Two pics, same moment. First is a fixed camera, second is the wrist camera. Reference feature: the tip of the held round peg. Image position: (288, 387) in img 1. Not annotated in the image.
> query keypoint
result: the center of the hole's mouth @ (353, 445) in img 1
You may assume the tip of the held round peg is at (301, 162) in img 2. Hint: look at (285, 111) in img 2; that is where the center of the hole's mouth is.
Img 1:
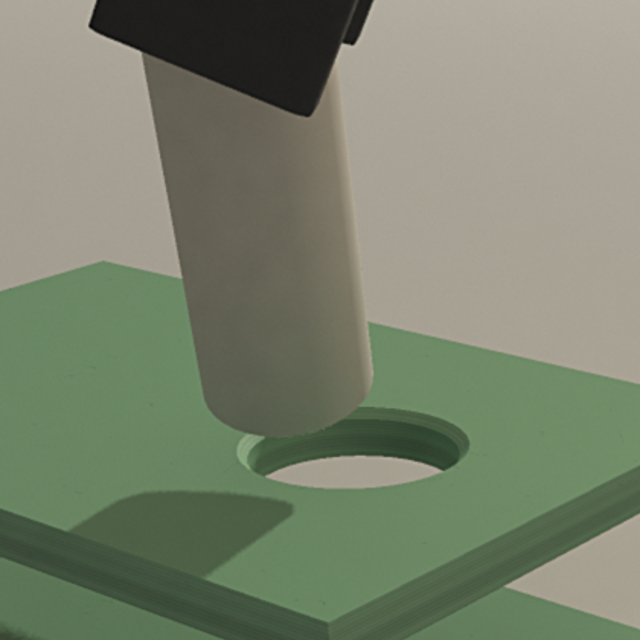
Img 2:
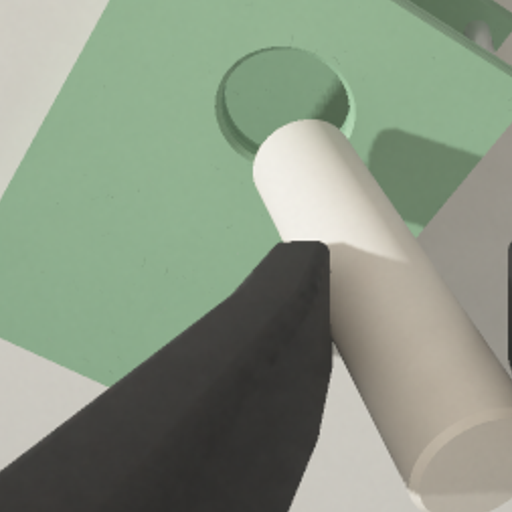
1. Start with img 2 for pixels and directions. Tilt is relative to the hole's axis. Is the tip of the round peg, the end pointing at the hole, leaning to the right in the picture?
No
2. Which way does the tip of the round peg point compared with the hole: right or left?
Left
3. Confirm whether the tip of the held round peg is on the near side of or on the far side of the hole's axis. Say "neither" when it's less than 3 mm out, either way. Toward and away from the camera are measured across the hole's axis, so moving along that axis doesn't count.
Far side
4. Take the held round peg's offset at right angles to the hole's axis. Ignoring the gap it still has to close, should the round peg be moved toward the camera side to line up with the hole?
Yes
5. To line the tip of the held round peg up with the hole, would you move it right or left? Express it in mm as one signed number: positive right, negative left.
-4.0
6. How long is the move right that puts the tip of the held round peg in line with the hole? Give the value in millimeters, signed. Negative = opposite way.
-4.0
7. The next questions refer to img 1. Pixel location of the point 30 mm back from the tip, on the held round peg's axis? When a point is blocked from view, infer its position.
(251, 130)
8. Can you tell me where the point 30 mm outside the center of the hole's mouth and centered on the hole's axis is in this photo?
(344, 154)
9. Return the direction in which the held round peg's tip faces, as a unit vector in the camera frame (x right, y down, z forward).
[0.08, 0.75, 0.65]
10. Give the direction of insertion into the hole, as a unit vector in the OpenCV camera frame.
[0.02, 0.94, 0.35]
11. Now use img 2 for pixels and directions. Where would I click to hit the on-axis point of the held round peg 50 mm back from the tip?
(414, 354)
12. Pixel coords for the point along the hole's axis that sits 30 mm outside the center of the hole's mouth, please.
(267, 207)
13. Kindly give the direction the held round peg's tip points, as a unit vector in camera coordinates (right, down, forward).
[-0.35, -0.52, 0.78]
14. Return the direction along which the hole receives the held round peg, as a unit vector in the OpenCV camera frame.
[0.00, -0.54, 0.84]
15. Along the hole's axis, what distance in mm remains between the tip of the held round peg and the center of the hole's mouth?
7.2 mm
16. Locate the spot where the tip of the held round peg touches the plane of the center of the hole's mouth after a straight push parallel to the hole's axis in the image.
(304, 141)
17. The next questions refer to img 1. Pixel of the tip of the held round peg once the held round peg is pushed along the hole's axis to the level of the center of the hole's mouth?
(291, 455)
